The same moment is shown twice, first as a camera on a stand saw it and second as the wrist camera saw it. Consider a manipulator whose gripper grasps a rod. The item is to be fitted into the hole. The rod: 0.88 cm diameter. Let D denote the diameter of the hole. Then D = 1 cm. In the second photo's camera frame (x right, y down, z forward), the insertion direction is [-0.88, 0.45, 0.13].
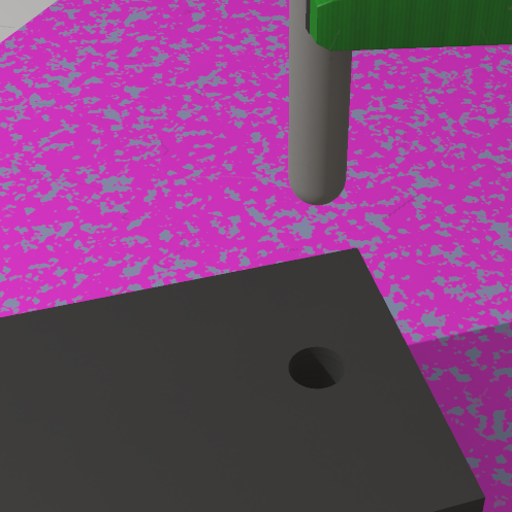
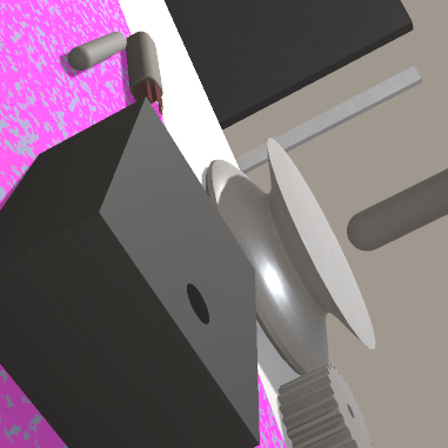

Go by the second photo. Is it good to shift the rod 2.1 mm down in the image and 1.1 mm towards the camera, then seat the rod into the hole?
No. That move goes the wrong way. Shift the rod 2.1 mm up in the image and 1.1 mm towards the camera. Then slide it straight in.
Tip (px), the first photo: (316, 198)
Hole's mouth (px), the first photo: (316, 367)
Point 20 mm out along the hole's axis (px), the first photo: (319, 285)
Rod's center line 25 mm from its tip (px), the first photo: (320, 62)
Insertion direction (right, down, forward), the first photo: [-0.08, 0.72, 0.69]
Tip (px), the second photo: (349, 239)
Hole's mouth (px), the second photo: (198, 303)
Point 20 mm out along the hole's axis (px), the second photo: (277, 264)
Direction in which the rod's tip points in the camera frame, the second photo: [-0.88, 0.45, 0.13]
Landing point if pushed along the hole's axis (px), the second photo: (203, 311)
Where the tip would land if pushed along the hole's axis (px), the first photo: (312, 358)
